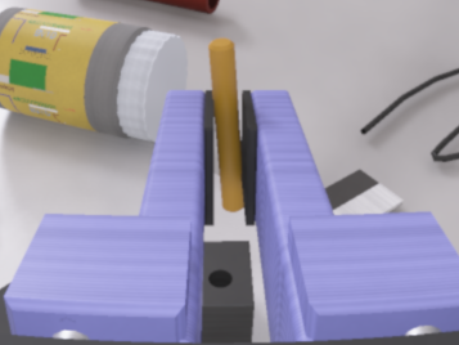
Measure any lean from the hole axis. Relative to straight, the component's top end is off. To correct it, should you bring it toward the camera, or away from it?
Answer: toward
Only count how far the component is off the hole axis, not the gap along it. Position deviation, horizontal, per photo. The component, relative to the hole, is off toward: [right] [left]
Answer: Right
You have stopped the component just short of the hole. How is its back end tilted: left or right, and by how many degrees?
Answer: Left, 4°
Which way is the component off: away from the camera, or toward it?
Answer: toward
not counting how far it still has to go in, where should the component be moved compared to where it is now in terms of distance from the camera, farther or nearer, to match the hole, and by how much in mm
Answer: farther, 1 mm
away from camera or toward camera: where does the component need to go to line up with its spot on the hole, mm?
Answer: away from camera, 1 mm
